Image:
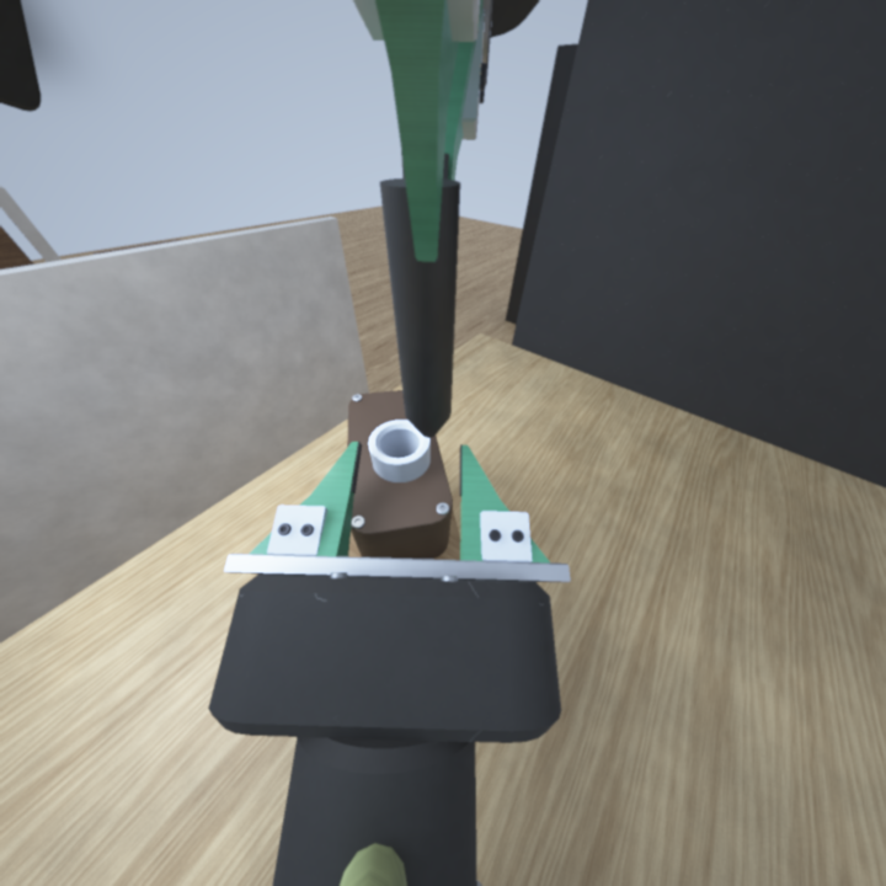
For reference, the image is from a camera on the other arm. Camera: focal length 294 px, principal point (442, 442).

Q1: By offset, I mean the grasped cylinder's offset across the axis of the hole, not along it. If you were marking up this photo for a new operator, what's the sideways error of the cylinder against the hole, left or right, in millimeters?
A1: Right, 13.0 mm

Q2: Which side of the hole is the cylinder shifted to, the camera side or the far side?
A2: The camera side, 9.3 mm.
